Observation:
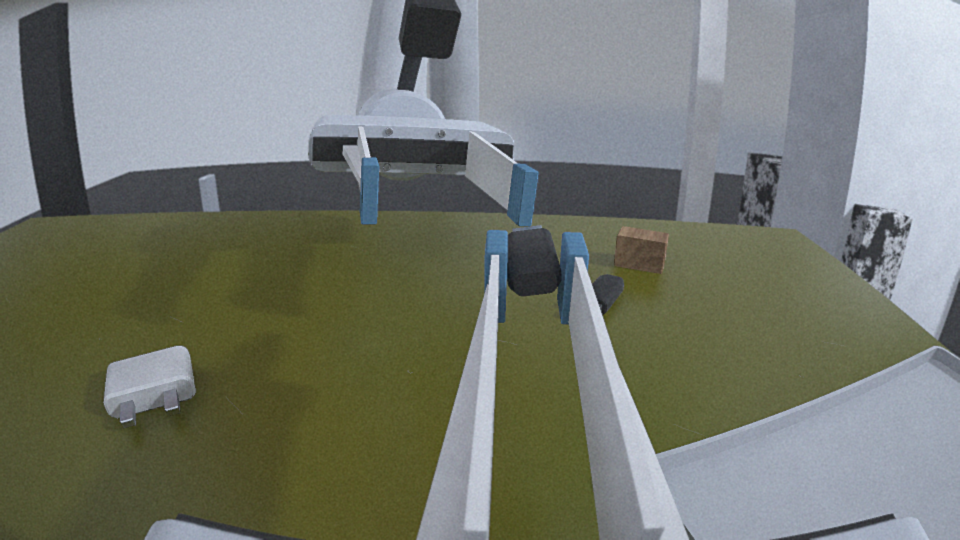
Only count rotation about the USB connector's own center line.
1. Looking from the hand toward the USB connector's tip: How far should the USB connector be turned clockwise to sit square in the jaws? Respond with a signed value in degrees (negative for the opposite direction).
9

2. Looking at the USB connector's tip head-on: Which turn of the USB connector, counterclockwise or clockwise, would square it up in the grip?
counterclockwise

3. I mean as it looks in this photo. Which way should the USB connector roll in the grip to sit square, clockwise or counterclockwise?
clockwise

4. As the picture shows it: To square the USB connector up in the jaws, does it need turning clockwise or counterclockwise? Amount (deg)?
clockwise, 9°
